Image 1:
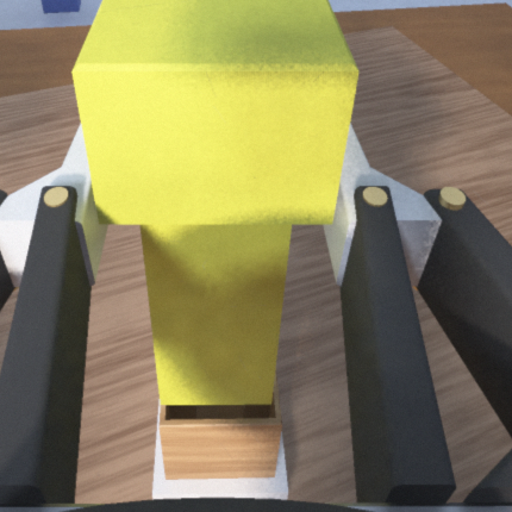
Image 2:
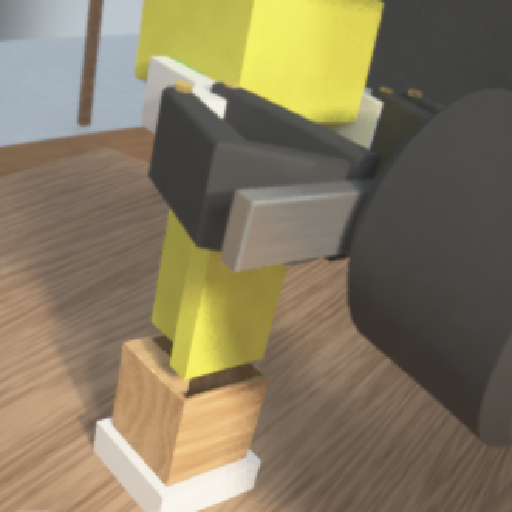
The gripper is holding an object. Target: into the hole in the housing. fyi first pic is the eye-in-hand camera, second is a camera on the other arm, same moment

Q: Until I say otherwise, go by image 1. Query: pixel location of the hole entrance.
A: (219, 361)
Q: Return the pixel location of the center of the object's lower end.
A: (215, 350)
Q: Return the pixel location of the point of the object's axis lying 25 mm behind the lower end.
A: (215, 307)
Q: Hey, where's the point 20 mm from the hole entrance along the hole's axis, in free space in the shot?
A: (219, 329)
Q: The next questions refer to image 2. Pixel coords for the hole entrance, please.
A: (196, 358)
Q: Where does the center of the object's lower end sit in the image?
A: (195, 344)
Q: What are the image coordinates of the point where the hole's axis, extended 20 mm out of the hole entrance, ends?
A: (206, 313)
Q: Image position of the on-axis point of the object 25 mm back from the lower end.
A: (207, 285)
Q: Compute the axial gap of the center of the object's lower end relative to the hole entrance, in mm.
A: 6.2
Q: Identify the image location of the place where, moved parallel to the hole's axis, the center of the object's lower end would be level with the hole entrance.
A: (193, 358)
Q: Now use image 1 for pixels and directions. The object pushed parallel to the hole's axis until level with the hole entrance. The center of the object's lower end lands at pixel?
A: (215, 360)
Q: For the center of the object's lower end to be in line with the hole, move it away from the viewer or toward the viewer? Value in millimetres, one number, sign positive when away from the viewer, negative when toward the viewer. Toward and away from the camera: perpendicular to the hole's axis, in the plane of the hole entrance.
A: -0.6
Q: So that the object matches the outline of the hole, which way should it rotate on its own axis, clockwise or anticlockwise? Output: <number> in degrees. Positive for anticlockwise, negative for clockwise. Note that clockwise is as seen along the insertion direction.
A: 1
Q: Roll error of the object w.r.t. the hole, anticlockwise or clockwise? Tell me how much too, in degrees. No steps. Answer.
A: 1 deg clockwise
